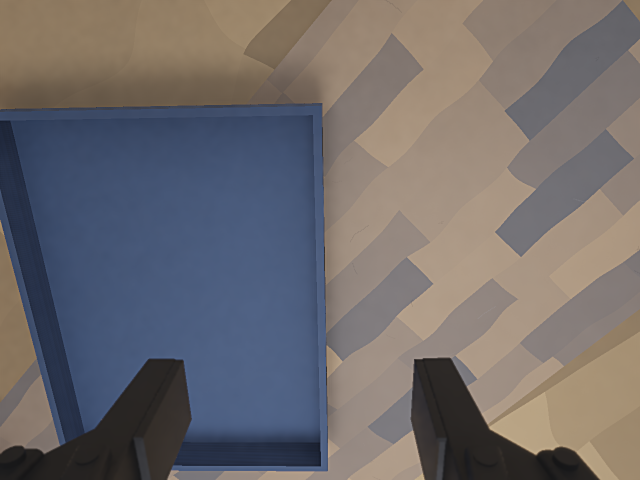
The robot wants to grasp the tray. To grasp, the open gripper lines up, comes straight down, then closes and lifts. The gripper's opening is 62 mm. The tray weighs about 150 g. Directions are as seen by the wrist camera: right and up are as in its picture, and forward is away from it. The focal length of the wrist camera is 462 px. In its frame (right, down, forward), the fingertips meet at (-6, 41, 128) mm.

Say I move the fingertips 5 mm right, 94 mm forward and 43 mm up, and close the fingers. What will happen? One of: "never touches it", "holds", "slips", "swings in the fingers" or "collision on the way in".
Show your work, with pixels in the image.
Open fingertips: (253, 237) and (382, 236)
Their height above the table: 31 mm
Way in: clear.
Between the pads: nothing. They close 9 mm short of it.
Answer: never touches it

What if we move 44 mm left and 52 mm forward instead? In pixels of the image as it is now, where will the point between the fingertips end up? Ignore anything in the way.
(191, 346)
